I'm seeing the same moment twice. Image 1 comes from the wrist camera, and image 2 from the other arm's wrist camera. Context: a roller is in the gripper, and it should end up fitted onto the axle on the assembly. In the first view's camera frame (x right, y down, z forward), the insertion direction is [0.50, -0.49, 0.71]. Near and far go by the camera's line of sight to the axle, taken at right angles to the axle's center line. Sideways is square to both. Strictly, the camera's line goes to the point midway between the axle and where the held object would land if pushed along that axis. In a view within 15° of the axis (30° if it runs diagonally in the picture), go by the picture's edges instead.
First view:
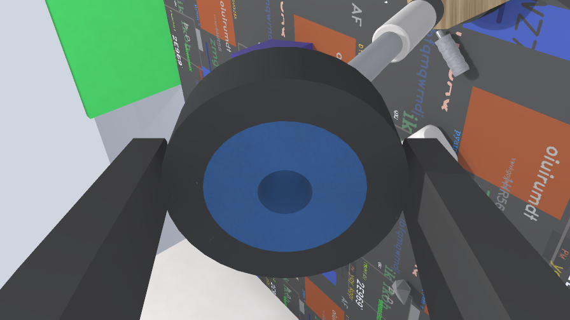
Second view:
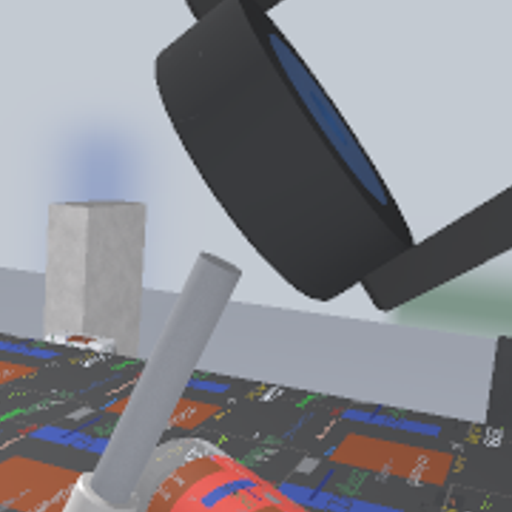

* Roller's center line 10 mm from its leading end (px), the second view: (292, 145)
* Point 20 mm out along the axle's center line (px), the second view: (267, 167)
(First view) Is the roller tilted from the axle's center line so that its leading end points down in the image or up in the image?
Up
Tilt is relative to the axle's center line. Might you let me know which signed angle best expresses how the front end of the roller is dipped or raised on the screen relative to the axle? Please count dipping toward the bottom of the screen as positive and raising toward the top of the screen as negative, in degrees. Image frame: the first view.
-23°
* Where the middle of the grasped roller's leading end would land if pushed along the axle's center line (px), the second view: (206, 259)
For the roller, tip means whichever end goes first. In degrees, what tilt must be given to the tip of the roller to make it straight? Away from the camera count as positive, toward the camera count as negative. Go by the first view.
-20°
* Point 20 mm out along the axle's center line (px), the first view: (283, 142)
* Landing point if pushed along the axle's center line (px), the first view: (315, 120)
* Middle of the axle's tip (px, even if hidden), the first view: (321, 107)
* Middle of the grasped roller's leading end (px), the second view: (246, 177)
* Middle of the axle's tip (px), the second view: (221, 262)
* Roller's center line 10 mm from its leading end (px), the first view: (284, 172)
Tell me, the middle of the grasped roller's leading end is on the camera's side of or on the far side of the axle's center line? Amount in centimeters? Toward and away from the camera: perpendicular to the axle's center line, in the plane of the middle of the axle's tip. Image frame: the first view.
0.42 cm to the far side
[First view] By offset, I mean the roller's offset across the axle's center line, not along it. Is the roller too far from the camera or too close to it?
Too far from the camera, by 4.2 mm.
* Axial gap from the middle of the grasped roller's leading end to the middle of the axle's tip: 1.69 cm
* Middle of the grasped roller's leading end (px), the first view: (284, 149)
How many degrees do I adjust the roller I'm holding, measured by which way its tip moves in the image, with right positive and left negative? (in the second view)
29°
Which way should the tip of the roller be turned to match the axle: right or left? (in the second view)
Right
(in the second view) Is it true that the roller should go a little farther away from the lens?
Yes
